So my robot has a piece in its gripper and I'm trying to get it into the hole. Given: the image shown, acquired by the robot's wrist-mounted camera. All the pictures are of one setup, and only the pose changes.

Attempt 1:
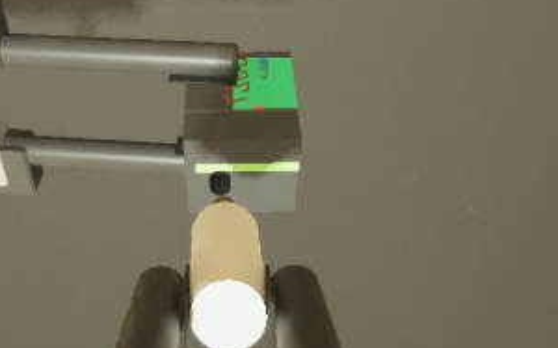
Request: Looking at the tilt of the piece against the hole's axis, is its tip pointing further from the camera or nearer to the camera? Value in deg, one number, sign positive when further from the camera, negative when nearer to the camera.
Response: +22

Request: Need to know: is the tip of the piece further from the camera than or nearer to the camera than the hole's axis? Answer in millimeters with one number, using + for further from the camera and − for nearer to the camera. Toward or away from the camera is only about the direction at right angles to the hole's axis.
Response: -13.1

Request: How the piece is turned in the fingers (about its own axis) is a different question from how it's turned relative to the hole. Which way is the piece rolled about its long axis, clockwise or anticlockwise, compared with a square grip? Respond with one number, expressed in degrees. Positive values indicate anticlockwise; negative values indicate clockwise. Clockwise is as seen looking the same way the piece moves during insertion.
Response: +6

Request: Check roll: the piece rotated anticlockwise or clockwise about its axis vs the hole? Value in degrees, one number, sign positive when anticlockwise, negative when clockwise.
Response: +6
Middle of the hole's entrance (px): [220, 183]
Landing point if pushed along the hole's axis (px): [223, 147]

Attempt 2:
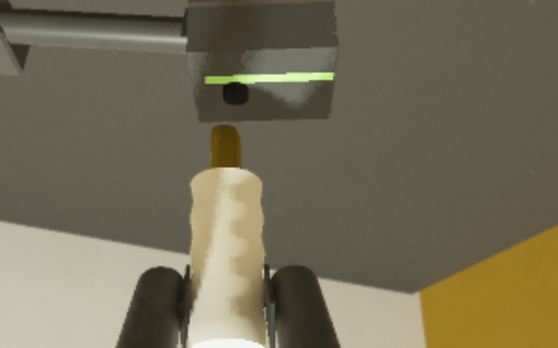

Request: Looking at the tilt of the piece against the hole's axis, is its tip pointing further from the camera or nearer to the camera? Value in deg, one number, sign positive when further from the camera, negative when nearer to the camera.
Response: +1

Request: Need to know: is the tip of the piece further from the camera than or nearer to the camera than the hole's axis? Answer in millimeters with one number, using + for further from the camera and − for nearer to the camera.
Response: +0.7

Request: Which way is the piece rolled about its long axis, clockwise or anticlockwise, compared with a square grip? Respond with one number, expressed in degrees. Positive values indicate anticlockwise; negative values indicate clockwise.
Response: +15

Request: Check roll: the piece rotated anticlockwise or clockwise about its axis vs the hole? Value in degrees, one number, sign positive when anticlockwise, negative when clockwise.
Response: +12
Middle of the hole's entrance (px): [235, 93]
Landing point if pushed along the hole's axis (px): [226, 95]

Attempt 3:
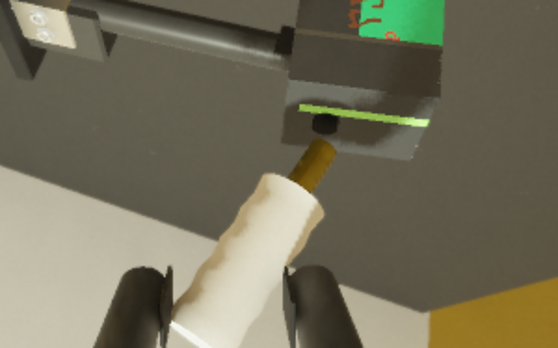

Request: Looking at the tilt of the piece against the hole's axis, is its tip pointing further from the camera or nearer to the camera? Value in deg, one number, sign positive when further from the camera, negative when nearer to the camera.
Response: -4

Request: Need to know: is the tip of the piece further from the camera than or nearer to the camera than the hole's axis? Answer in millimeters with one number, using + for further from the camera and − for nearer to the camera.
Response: -7.7

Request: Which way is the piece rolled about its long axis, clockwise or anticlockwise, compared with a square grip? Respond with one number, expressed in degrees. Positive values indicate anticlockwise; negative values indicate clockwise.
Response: 0

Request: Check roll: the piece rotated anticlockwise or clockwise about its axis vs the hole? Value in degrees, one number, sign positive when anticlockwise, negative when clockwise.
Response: -2
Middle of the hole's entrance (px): [325, 124]
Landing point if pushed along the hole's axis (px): [329, 106]

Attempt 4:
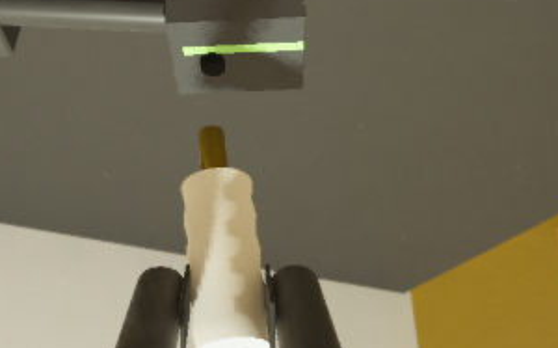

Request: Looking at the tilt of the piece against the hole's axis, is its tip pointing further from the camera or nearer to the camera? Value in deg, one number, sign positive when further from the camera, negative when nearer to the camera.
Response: +1

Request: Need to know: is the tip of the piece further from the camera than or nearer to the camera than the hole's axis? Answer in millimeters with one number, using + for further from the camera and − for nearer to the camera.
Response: -4.7

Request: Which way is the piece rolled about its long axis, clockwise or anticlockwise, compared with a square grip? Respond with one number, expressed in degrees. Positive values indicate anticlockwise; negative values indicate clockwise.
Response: +5

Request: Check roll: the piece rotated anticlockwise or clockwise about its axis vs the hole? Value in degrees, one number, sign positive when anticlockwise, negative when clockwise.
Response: +2
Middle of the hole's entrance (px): [212, 64]
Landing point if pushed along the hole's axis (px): [211, 52]

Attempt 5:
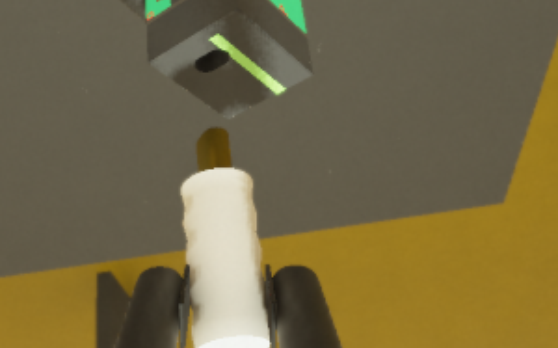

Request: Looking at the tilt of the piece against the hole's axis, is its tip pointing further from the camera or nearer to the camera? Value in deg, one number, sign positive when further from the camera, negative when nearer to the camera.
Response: -1

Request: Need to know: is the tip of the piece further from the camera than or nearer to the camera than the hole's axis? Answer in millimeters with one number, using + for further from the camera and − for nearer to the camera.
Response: -2.3

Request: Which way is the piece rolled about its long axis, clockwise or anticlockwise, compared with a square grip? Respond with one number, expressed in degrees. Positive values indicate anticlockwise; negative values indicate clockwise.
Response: -26

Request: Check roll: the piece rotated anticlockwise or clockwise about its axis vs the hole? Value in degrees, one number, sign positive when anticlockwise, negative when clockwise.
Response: +26
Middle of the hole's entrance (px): [212, 61]
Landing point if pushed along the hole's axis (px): [205, 55]
